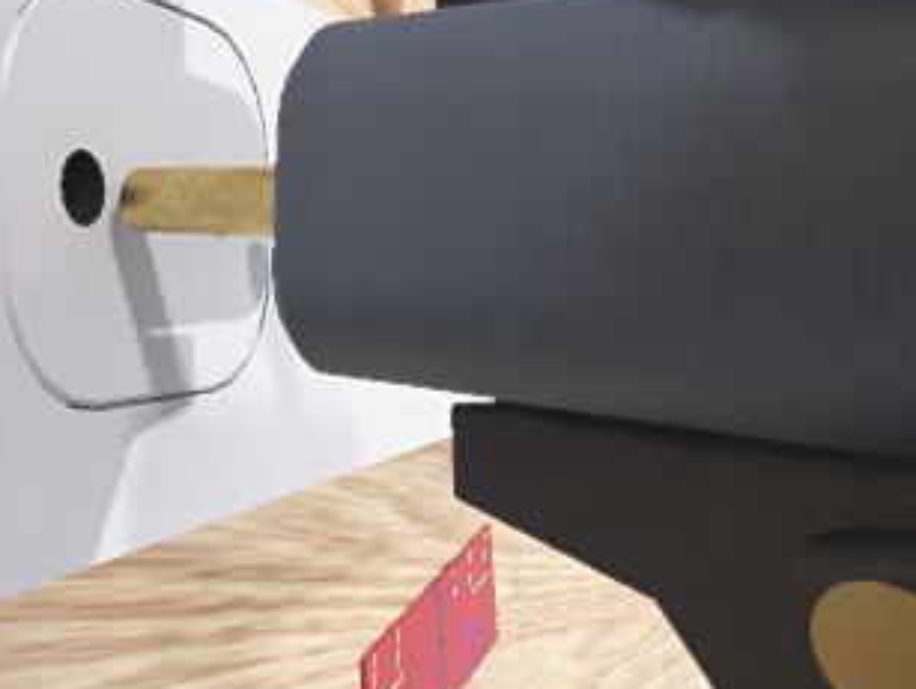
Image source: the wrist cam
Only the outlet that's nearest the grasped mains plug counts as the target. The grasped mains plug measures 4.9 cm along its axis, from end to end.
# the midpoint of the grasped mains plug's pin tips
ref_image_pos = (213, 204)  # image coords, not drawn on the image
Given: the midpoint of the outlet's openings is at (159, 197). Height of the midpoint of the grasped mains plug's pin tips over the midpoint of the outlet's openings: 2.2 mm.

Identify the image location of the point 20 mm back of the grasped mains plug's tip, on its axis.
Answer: (500, 209)
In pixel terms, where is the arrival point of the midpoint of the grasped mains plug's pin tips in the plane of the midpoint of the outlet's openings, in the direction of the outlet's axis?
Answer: (186, 206)
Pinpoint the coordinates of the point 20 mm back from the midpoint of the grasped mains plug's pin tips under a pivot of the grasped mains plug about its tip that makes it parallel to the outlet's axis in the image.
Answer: (510, 188)
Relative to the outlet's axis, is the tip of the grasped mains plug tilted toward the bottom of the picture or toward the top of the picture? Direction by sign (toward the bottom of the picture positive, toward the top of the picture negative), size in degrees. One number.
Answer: -3
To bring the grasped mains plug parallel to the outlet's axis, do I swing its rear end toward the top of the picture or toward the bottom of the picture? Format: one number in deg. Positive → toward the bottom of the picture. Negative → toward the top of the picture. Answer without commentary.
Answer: -3
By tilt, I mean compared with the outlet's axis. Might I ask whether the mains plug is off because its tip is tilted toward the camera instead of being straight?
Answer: No
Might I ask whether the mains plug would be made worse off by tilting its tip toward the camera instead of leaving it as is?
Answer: No
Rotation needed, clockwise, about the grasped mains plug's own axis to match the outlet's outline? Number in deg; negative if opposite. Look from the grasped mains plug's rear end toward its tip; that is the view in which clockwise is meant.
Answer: +1
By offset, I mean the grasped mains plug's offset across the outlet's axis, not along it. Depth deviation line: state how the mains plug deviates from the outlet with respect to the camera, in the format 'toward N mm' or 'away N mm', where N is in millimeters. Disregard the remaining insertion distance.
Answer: away 3.9 mm
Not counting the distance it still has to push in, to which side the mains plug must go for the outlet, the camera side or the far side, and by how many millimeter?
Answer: To the camera side, 3.9 mm.
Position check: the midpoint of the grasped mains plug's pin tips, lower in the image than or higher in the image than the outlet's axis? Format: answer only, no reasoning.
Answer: lower
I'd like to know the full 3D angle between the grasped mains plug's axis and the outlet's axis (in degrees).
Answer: 7
